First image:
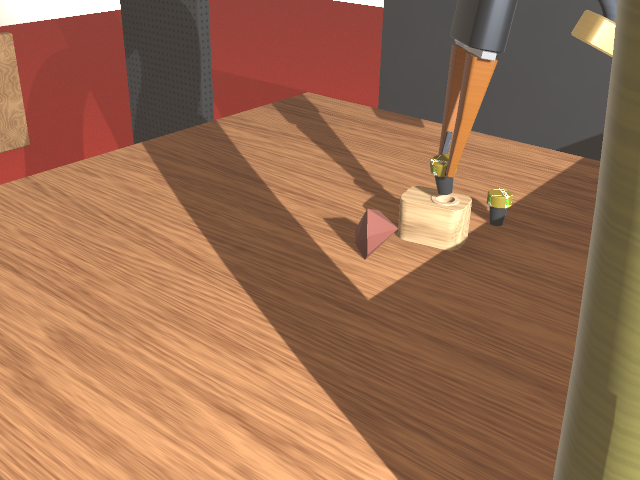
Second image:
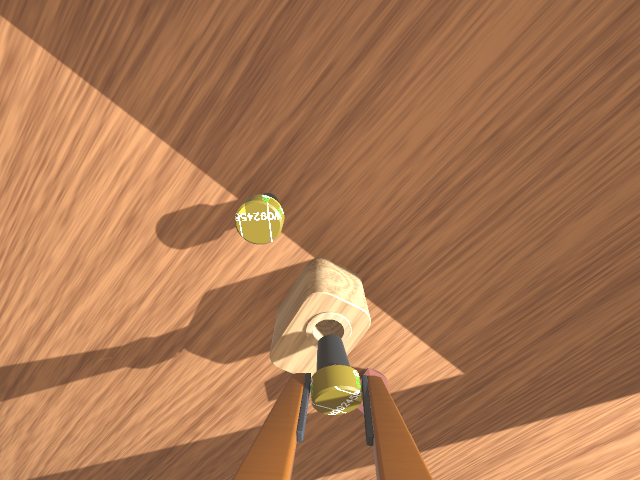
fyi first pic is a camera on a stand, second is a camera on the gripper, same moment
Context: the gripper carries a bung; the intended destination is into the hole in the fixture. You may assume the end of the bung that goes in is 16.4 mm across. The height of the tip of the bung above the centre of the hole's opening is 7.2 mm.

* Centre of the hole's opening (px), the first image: (445, 198)
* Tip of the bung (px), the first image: (445, 191)
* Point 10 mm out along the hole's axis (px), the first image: (446, 188)
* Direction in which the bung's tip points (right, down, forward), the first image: [0.14, 0.85, 0.51]
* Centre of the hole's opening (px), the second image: (328, 331)
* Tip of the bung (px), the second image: (329, 342)
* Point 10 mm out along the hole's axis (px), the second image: (329, 345)
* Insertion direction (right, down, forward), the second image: [-0.01, -0.43, 0.90]
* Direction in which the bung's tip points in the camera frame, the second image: [-0.09, -0.57, 0.82]
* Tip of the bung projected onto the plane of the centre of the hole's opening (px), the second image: (329, 333)
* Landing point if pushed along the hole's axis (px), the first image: (444, 199)
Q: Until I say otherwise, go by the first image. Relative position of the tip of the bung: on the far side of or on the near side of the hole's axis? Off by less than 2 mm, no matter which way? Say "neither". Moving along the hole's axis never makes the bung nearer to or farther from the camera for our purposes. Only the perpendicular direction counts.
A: neither
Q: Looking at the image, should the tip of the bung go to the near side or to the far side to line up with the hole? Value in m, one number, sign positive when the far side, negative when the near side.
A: +0.001
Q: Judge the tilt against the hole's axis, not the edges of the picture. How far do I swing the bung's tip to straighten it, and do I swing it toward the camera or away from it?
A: 6°, toward the camera
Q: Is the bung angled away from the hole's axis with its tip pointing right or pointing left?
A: Right
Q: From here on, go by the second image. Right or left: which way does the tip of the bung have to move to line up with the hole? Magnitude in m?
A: 0.000 m
